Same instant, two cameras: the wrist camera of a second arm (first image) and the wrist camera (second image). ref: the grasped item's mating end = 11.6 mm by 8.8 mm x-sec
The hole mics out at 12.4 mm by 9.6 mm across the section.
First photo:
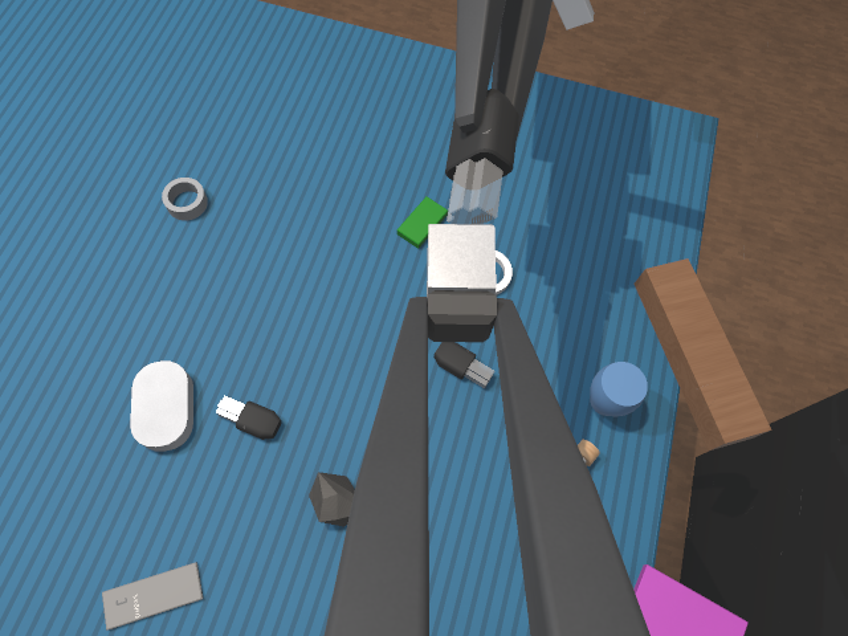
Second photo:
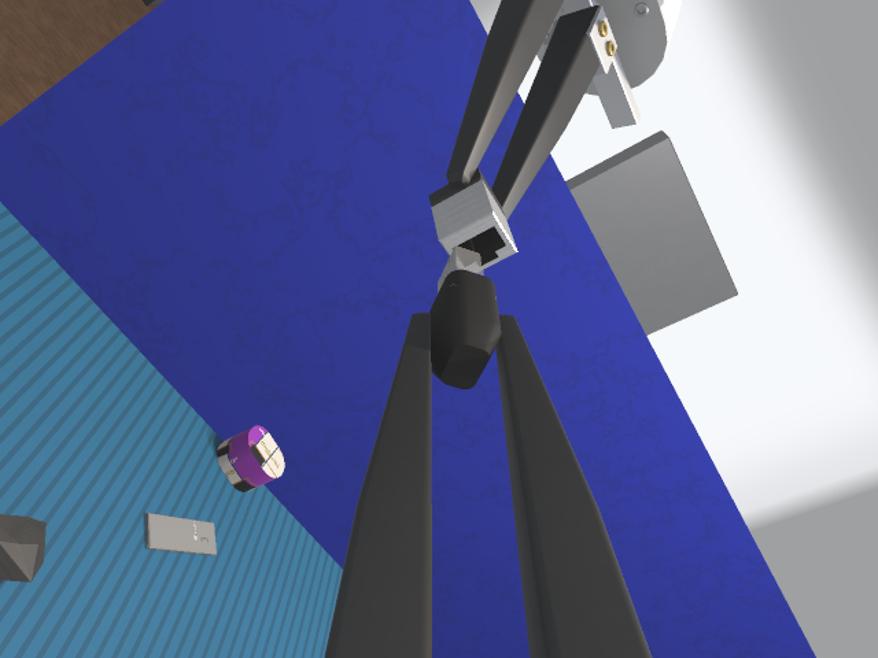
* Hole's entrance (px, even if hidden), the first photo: (459, 239)
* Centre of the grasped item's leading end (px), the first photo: (471, 220)
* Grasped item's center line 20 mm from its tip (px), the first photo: (480, 156)
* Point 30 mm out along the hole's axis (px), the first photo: (458, 134)
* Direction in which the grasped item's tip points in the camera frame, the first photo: [-0.15, 0.90, -0.41]
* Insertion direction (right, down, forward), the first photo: [-0.02, 0.93, -0.36]
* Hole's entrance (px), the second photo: (479, 247)
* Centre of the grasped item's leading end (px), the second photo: (458, 267)
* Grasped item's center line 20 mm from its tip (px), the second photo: (461, 315)
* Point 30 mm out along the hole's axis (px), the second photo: (501, 324)
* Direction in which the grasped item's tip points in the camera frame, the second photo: [0.00, -0.60, 0.80]
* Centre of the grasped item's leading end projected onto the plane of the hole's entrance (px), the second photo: (453, 248)
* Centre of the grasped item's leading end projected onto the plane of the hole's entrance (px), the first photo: (471, 249)
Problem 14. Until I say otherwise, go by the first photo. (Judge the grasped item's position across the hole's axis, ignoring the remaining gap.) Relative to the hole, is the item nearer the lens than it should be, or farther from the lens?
Farther
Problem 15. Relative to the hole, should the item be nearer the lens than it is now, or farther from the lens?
Nearer
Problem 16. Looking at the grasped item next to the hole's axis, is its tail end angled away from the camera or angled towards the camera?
Away
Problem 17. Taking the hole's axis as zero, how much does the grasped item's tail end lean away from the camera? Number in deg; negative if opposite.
3.9
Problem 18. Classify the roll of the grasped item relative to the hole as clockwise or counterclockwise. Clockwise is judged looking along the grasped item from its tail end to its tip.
Counterclockwise
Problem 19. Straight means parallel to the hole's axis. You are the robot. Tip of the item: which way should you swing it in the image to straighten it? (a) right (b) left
a
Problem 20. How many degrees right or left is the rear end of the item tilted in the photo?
7.7° right.
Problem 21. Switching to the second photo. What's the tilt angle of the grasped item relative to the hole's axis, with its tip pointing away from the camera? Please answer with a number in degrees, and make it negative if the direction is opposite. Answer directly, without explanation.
6.8
